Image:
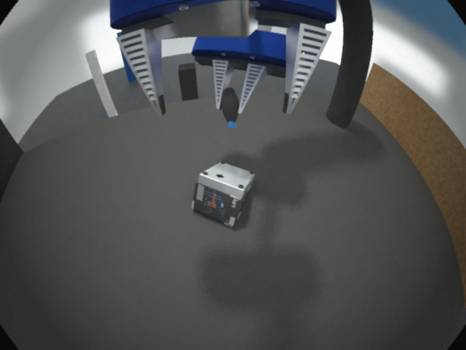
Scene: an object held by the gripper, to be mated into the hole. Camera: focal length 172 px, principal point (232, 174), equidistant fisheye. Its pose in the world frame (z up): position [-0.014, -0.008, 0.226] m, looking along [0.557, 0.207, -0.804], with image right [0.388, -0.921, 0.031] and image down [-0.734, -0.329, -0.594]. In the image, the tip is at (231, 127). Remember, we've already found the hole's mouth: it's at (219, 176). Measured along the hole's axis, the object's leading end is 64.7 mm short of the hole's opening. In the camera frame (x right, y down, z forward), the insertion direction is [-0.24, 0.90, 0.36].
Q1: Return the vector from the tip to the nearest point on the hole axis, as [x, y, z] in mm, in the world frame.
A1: [0.3, 0.3, -0.2]
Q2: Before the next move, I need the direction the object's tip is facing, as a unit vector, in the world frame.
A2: [-0.56, -0.33, -0.76]
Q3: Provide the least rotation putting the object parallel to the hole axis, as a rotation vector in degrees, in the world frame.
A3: [16, -2, -11]
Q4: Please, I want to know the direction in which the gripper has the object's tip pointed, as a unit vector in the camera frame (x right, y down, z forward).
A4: [0.06, 0.97, 0.23]
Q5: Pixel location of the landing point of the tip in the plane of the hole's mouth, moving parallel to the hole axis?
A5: (220, 176)
